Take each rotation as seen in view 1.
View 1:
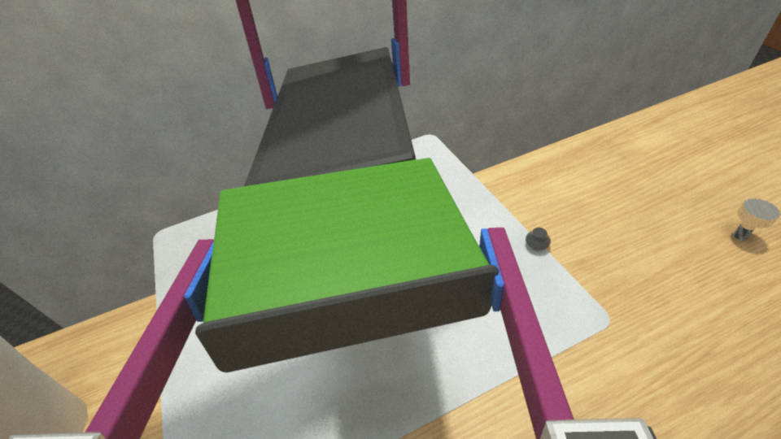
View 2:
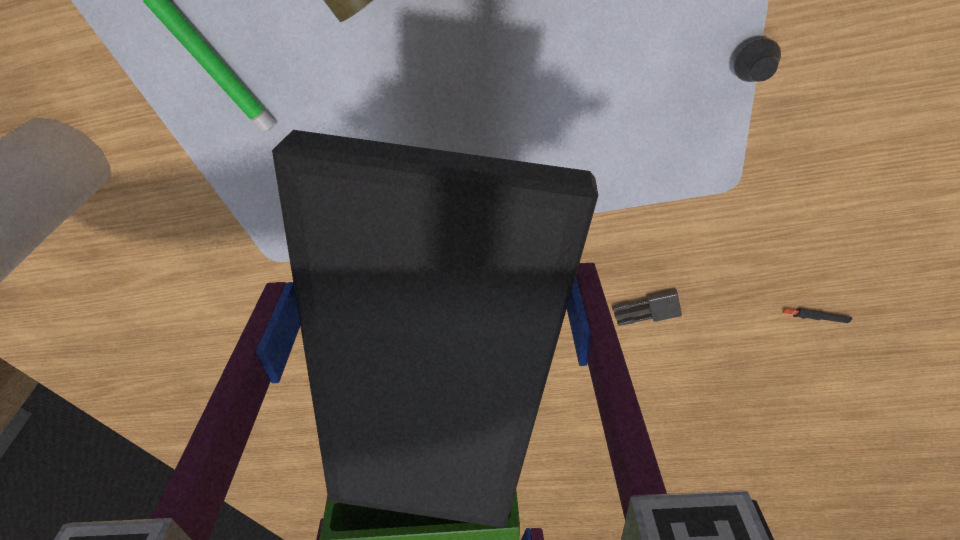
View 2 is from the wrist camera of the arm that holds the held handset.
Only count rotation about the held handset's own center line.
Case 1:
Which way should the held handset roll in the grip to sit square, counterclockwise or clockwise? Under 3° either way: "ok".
clockwise

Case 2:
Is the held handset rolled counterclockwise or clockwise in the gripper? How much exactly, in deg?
7° counterclockwise
